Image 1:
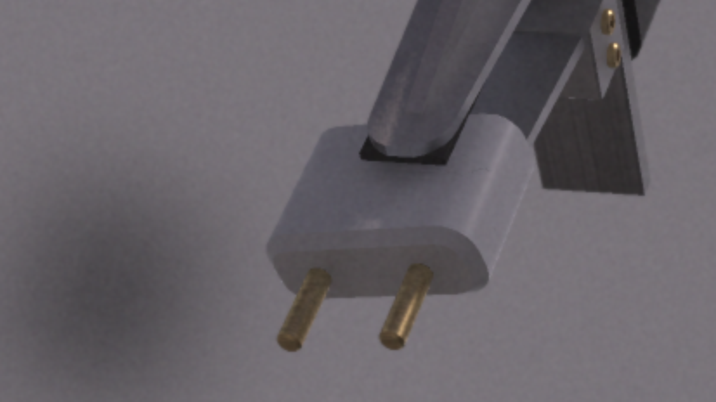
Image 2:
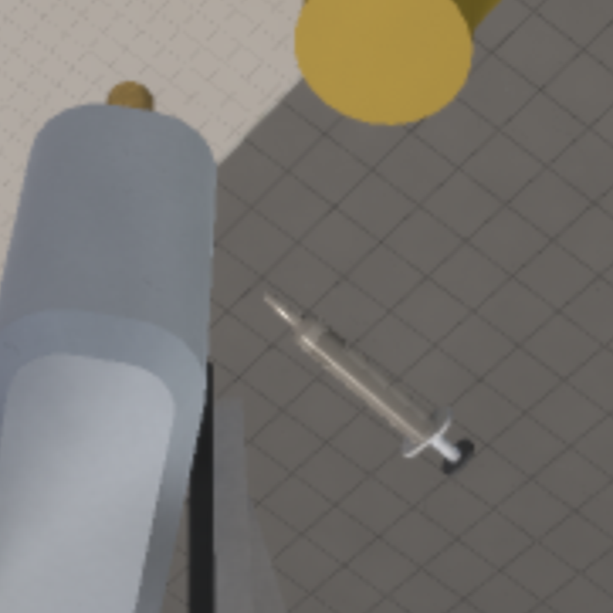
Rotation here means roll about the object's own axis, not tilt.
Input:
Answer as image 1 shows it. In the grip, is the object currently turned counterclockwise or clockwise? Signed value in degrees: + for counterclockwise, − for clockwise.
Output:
10
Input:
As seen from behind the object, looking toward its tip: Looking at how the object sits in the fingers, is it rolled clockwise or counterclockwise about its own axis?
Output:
clockwise
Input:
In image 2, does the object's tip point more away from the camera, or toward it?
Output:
away
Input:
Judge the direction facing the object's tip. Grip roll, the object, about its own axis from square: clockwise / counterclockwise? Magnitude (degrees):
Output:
10° counterclockwise
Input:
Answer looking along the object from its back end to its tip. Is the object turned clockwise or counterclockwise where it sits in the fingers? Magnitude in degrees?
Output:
10° clockwise
